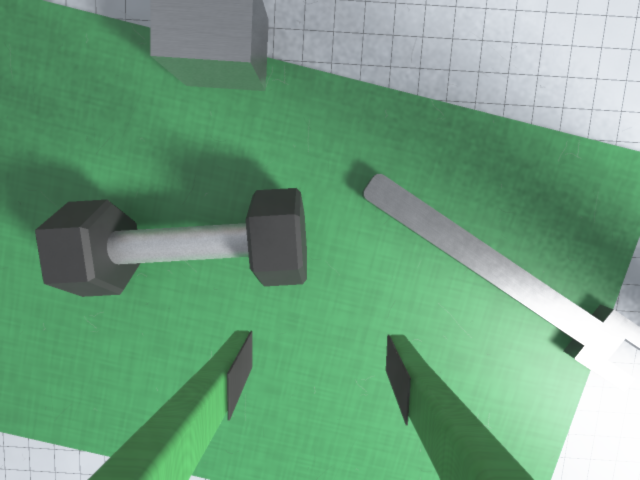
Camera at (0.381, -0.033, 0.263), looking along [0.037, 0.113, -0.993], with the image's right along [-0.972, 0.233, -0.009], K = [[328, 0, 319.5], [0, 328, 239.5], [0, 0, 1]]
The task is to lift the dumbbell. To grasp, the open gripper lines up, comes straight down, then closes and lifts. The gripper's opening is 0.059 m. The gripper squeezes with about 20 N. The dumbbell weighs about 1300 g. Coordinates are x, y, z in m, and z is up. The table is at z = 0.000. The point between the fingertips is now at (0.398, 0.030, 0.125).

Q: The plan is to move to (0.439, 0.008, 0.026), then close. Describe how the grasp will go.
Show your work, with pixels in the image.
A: Open fingertips: (219, 272) and (299, 274)
Their height above the table: 0.026 m
Way in: a finger hits the dumbbell at (296, 272).
Answer: A finger hits the dumbbell on the way in.
